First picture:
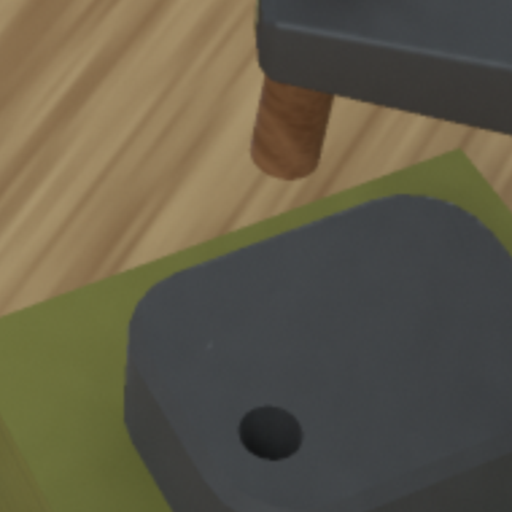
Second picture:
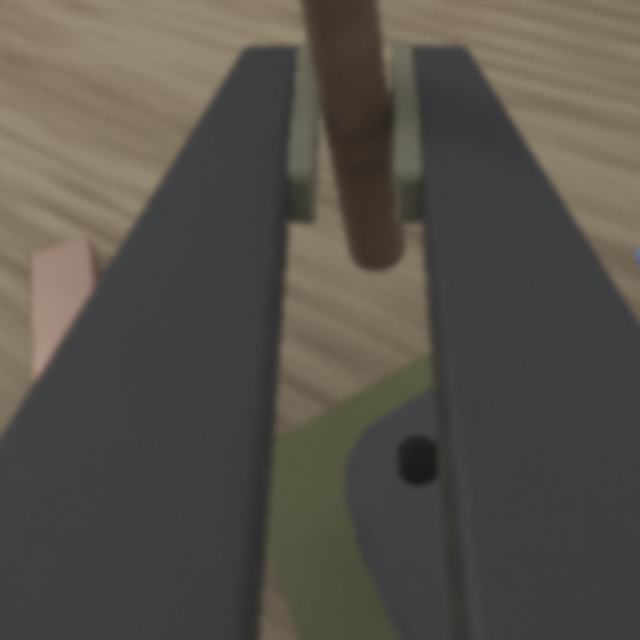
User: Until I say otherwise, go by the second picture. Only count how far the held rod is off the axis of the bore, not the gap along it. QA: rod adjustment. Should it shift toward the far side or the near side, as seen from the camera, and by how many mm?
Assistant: Near side, 3.1 mm
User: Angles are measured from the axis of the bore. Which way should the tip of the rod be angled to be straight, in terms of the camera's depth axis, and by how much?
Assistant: Toward the camera, 3°
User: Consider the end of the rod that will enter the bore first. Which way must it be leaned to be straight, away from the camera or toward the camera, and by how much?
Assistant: Toward the camera, 3°
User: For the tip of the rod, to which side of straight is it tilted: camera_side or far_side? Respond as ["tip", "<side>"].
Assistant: ["tip", "far_side"]
